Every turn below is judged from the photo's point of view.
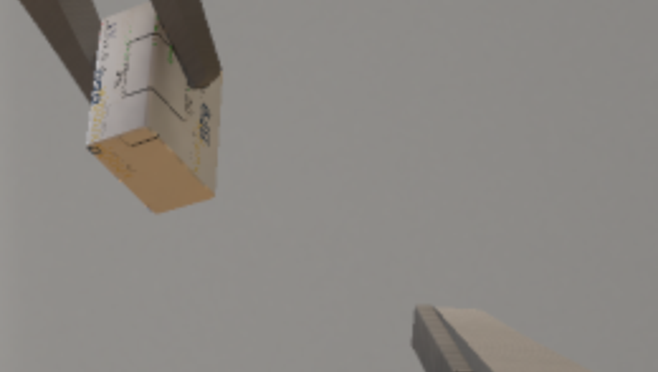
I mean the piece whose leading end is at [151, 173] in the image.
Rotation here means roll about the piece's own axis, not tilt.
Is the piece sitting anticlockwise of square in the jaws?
No
